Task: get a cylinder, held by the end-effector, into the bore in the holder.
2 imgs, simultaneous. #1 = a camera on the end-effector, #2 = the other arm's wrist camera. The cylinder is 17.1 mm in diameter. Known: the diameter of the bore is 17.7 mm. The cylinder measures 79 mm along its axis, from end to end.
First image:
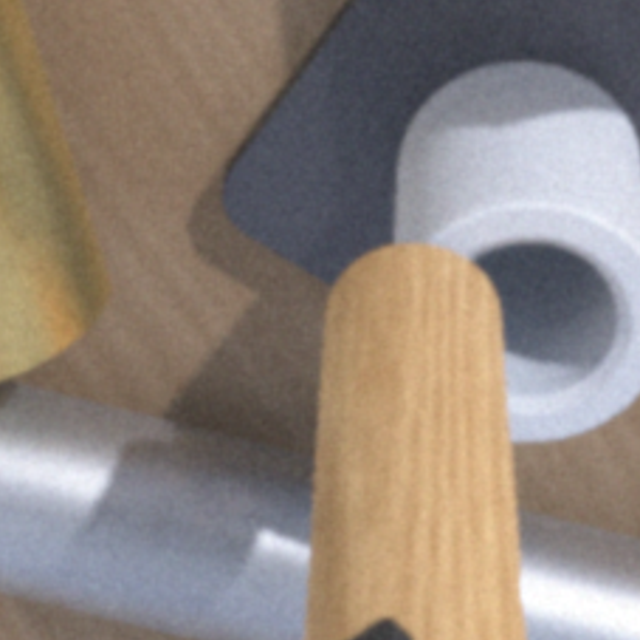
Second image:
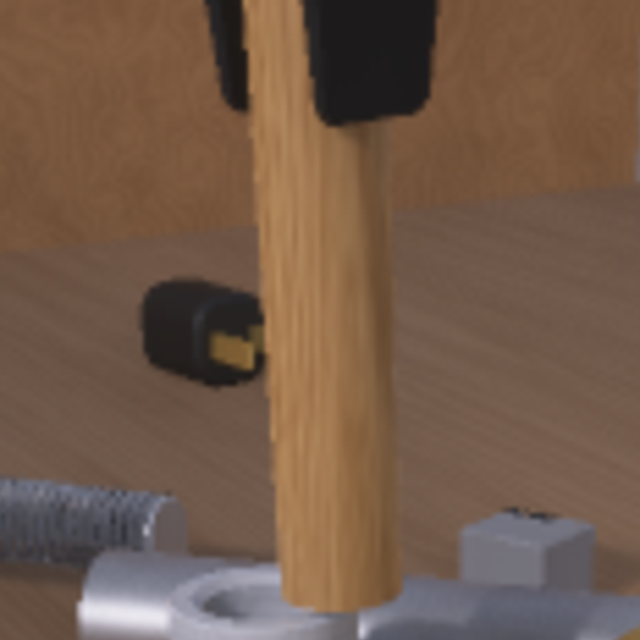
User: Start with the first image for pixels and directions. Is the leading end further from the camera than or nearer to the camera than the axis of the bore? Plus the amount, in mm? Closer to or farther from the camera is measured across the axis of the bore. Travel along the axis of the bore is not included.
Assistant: 1.7 mm nearer
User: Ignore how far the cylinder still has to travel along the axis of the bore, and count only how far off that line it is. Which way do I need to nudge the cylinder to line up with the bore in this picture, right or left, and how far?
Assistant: Right, 11.4 mm
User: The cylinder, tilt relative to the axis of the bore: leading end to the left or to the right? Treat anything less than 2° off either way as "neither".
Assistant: neither
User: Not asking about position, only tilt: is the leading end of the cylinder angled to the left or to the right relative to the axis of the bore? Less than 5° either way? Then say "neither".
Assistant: neither
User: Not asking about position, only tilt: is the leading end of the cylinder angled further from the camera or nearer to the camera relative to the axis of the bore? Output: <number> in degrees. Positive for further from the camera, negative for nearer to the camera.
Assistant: 1
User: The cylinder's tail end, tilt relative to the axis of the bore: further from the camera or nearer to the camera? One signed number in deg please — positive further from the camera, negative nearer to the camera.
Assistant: -1
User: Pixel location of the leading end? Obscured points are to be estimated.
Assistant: x=413, y=320
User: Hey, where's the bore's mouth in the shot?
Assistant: x=529, y=327
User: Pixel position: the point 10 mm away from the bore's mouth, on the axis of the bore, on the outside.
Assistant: x=532, y=382
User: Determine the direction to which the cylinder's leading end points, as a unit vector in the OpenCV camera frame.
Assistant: [0.00, -0.42, 0.91]
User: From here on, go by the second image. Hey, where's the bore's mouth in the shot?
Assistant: x=262, y=596
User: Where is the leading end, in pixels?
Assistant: x=342, y=590
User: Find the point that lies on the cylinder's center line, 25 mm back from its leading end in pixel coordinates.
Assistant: x=333, y=410
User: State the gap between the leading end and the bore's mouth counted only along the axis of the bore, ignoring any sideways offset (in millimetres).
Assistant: 1.2
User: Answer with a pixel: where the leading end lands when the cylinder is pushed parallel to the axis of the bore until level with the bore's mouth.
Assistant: x=342, y=599
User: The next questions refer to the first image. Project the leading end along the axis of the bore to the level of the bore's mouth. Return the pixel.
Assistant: x=413, y=314
